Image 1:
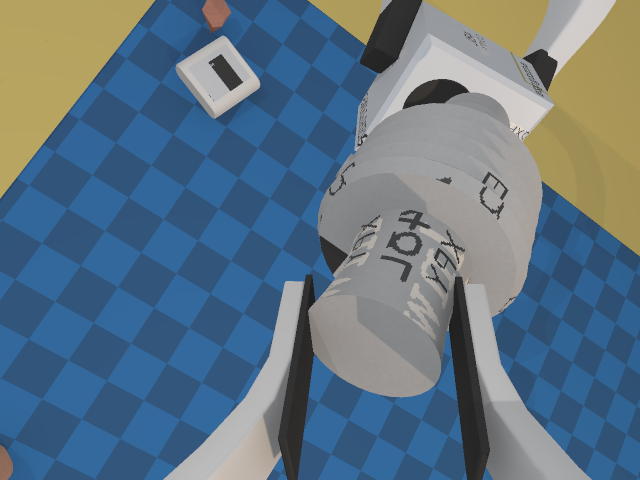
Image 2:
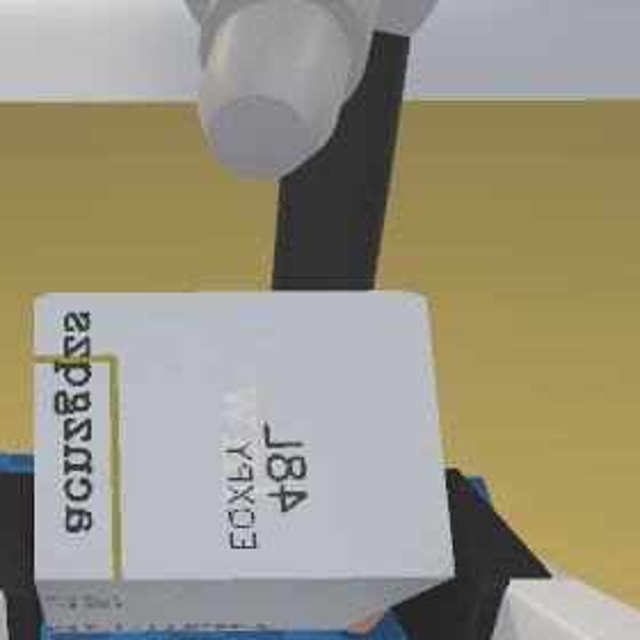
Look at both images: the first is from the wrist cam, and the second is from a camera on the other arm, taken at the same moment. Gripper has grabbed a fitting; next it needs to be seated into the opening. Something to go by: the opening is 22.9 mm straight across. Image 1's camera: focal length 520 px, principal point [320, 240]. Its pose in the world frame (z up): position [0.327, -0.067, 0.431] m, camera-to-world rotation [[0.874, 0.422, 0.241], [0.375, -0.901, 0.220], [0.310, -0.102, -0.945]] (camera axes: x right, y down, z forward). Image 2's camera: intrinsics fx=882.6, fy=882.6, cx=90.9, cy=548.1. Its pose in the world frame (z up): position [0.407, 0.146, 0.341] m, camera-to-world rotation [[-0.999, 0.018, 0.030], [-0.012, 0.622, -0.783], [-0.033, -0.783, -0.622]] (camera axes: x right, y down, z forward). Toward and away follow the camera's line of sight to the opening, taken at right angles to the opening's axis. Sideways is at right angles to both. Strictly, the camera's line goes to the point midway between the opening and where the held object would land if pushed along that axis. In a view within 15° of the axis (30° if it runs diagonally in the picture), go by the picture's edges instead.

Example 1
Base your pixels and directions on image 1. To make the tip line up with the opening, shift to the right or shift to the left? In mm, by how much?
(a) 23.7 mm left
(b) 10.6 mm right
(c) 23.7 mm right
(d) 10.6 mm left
d

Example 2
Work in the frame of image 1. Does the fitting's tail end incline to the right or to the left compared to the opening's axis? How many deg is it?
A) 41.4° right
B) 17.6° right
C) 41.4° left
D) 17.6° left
D

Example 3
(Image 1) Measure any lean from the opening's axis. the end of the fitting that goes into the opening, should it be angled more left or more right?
left

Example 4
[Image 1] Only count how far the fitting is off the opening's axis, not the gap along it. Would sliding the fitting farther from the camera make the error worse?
No
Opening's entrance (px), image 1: [438, 113]
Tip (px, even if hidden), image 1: [475, 118]
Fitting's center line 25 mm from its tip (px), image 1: [455, 161]
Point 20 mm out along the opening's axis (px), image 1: [443, 142]
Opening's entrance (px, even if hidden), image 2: [257, 353]
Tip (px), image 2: [258, 139]
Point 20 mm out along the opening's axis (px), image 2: [250, 232]
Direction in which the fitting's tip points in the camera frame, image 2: [-0.27, 0.89, -0.36]
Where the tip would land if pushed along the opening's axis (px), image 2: [268, 309]
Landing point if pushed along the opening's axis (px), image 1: [465, 81]

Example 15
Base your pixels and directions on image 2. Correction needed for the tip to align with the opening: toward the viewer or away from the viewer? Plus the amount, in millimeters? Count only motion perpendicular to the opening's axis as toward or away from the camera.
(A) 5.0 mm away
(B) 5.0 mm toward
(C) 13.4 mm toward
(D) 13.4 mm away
D

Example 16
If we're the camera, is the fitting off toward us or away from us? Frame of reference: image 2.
toward us

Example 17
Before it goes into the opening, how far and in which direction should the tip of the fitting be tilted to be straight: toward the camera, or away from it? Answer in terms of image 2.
12.5° away from the camera
